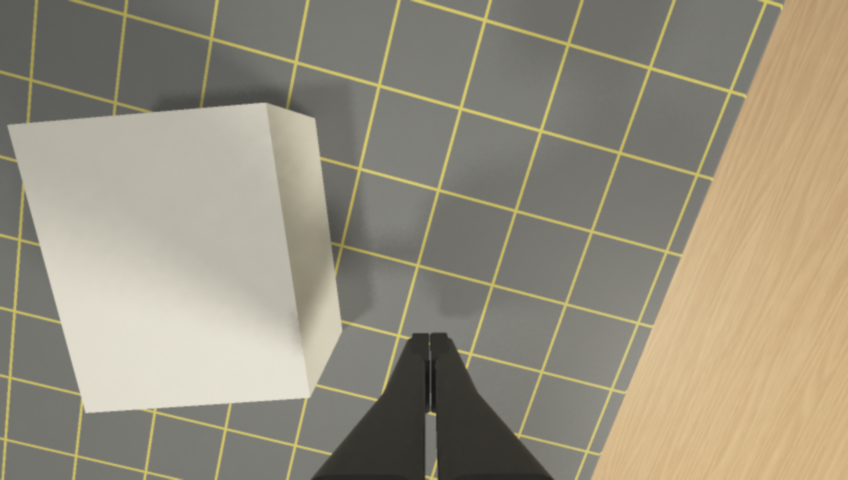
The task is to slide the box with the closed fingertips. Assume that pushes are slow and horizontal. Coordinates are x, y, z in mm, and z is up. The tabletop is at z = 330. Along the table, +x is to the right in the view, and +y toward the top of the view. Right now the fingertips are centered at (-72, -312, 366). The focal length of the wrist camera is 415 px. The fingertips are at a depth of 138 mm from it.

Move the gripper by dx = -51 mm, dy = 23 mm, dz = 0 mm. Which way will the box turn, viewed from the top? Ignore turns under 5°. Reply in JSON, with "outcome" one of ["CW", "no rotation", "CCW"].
{"outcome": "no rotation"}

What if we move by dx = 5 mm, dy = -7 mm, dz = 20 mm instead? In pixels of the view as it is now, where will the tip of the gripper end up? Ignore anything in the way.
(447, 412)

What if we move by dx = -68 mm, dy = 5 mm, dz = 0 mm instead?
(224, 342)

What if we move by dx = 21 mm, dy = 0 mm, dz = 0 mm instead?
(493, 357)
